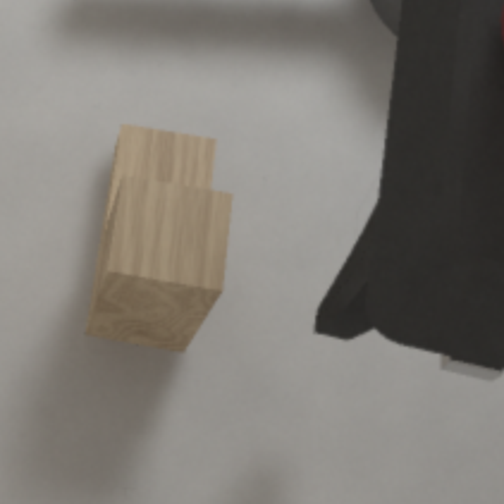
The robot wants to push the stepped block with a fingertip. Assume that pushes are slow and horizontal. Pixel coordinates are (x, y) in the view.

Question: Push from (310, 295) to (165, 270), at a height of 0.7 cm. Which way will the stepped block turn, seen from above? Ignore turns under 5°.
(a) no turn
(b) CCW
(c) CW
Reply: a
